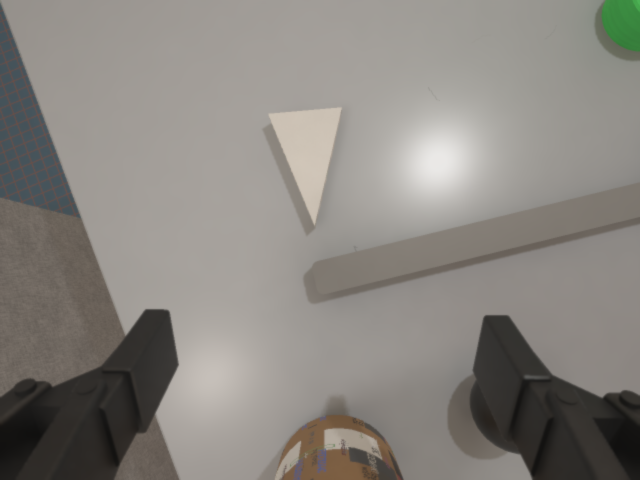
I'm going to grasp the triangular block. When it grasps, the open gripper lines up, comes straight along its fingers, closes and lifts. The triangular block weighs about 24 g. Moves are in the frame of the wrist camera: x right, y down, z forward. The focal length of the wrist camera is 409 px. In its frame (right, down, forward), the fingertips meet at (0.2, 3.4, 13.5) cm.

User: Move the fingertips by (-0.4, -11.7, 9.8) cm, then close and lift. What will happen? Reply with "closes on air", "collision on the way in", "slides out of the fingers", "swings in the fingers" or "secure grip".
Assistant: closes on air
